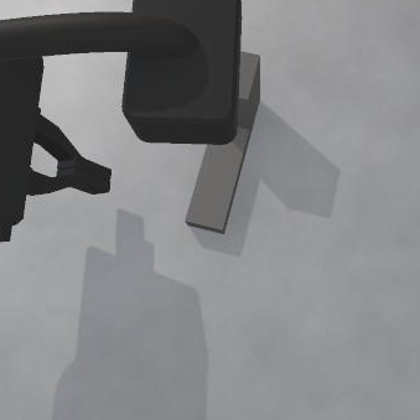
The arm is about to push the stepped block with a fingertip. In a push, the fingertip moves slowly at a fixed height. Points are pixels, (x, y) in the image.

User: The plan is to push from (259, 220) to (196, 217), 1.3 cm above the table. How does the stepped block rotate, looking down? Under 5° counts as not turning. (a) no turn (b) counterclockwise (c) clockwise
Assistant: c

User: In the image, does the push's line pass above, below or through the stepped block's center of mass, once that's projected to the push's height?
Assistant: Below it

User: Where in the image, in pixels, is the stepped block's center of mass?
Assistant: (229, 126)
